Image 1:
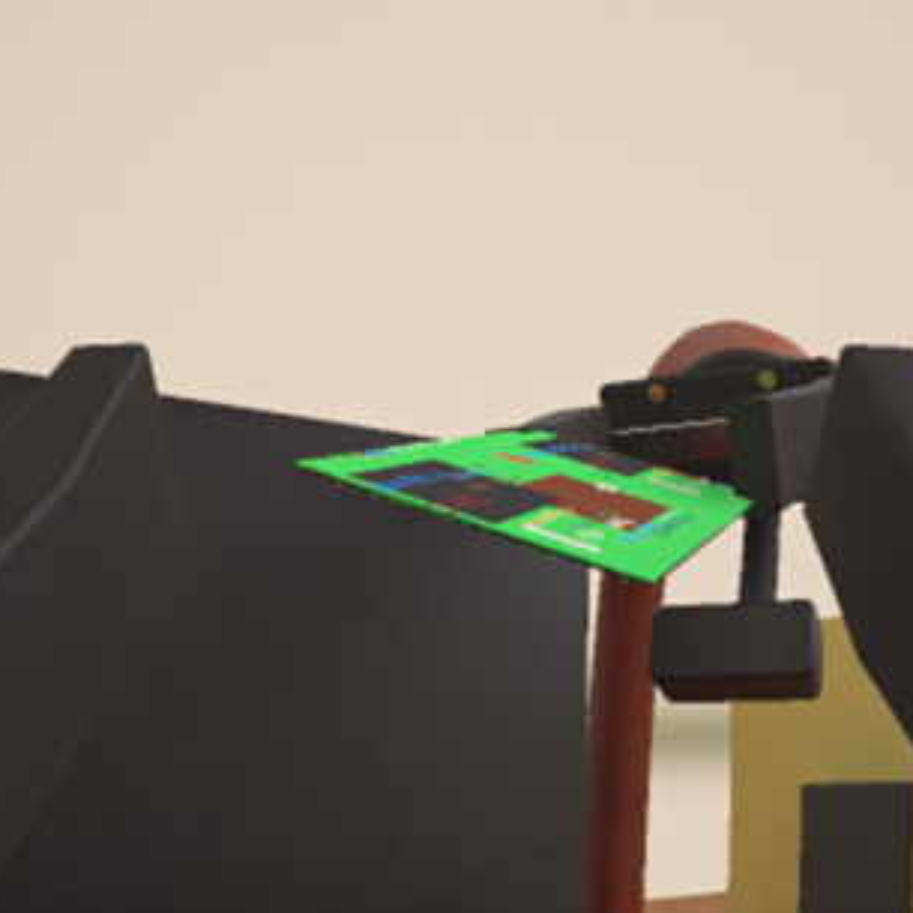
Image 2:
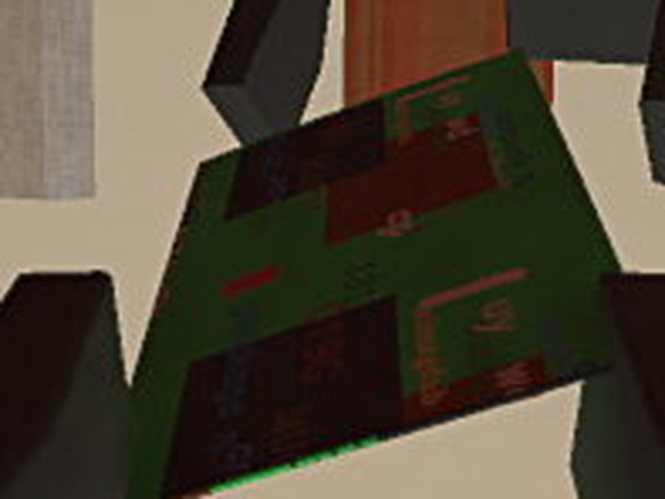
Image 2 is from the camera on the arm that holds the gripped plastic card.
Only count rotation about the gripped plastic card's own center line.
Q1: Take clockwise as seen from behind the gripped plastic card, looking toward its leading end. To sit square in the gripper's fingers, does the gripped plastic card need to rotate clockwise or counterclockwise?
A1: clockwise

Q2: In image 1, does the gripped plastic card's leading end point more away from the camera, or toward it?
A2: toward
